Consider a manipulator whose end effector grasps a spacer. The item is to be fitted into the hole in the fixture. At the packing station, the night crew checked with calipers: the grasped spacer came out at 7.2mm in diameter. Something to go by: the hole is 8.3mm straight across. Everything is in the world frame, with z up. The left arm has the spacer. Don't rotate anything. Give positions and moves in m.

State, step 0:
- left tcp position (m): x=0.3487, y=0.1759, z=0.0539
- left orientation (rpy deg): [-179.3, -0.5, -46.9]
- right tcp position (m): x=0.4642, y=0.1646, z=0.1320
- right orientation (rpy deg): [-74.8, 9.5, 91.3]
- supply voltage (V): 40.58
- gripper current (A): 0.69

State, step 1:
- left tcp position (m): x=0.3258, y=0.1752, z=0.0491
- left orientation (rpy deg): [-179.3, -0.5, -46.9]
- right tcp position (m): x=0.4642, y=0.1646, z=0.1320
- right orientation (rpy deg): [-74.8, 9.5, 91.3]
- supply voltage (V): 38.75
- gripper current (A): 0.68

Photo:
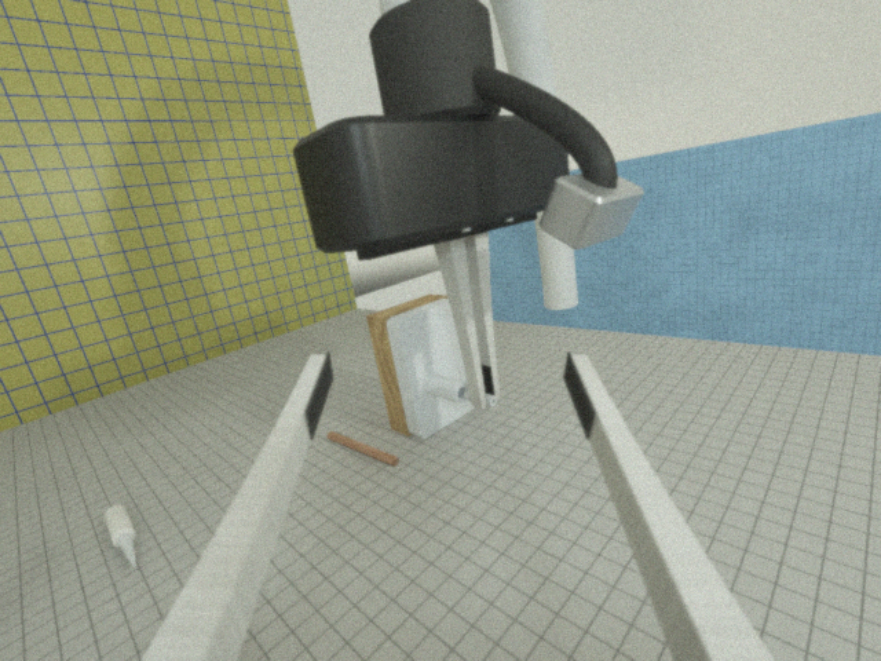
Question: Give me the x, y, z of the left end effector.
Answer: x=0.3258, y=0.1752, z=0.0491
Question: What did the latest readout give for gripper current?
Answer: 0.68 A
